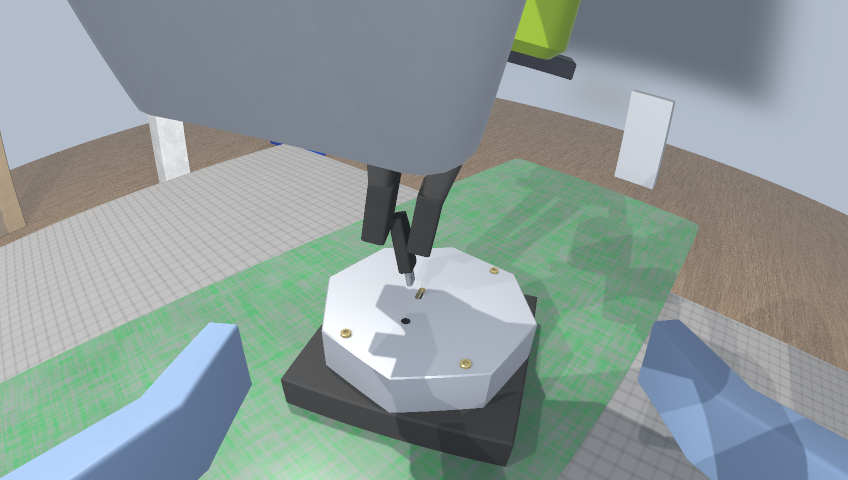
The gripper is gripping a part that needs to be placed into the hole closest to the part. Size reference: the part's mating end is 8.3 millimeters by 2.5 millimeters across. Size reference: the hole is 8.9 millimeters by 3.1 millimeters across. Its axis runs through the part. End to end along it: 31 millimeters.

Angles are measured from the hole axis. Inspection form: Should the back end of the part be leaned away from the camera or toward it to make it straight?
The back end should be leaned 11° toward the camera.

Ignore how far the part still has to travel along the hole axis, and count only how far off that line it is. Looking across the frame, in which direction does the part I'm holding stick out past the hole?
To the left.

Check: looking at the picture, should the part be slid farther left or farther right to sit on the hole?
Farther right

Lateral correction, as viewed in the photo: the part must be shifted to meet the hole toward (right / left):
Right

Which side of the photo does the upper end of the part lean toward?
The left.

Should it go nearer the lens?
No

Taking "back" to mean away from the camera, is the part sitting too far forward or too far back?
too far forward

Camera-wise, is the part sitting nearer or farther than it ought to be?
nearer

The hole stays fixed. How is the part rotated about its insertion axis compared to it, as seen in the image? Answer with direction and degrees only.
counterclockwise 8 degrees

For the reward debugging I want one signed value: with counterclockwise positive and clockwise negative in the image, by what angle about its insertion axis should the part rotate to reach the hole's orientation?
-8°

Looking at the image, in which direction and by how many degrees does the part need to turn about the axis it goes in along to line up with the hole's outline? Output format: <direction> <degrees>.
clockwise 8
